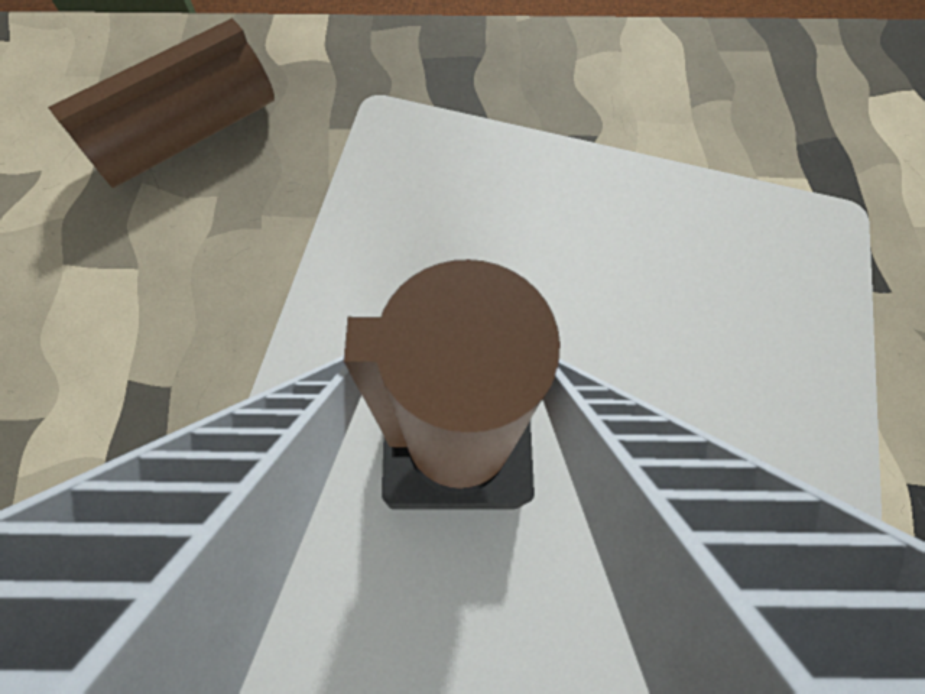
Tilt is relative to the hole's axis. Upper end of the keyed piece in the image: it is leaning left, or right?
left
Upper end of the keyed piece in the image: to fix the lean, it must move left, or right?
right
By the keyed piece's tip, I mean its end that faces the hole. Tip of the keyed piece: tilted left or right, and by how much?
Right by 2°
